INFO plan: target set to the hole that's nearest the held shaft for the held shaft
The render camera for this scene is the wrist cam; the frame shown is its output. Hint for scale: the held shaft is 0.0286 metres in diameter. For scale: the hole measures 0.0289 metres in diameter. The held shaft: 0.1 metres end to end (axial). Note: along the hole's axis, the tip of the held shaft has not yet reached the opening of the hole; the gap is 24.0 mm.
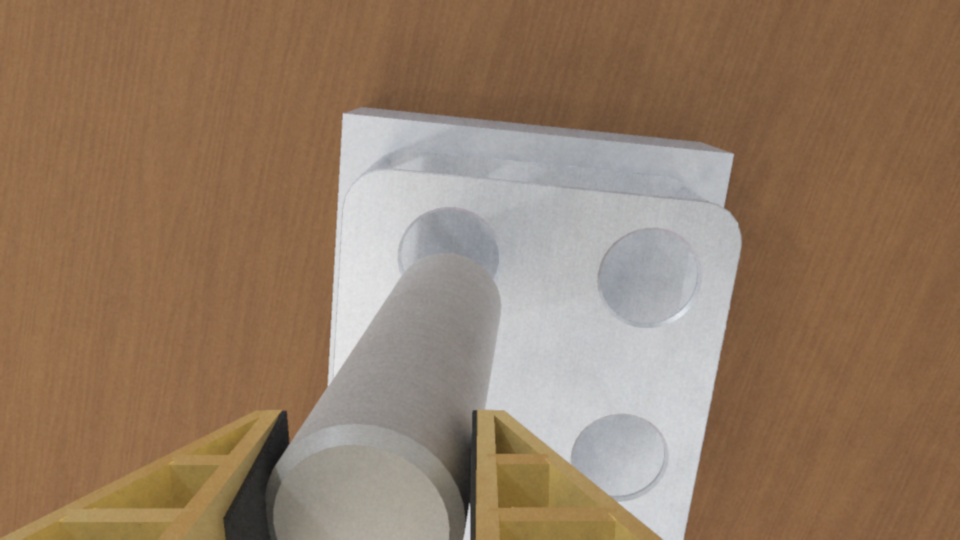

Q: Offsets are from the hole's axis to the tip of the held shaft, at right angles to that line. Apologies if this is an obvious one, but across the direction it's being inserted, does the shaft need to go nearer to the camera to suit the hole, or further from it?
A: nearer
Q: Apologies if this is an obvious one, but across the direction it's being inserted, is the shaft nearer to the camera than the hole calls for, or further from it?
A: further
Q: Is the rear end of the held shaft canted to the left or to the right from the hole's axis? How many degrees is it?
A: 4° left
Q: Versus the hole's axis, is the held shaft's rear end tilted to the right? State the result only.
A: no
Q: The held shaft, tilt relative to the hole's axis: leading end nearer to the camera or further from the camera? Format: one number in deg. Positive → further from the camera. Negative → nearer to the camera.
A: -1
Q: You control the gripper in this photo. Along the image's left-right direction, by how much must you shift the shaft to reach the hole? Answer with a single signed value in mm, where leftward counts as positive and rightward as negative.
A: +1.3 mm
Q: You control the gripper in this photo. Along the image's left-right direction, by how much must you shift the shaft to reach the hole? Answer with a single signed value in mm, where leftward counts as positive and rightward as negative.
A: +1.3 mm
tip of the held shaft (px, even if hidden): [447, 303]
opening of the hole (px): [449, 258]
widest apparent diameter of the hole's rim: 99 px
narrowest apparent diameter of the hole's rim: 95 px
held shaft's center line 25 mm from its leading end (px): [434, 336]
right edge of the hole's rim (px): [498, 266]
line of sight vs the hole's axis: 15°
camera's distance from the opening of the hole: 22.2 cm
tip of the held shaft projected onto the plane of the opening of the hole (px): [451, 278]
